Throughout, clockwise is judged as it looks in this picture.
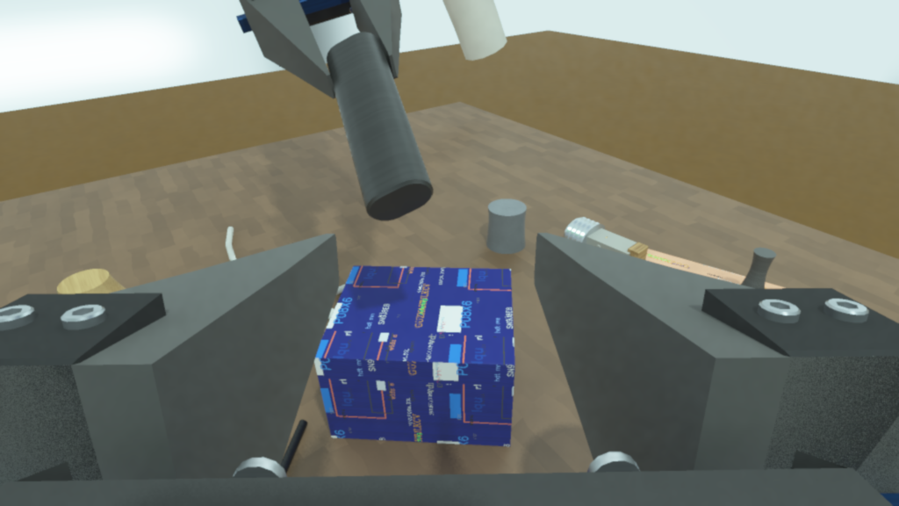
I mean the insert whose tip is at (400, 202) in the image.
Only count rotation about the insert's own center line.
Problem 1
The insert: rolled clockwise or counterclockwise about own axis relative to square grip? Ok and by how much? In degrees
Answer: counterclockwise, 18°
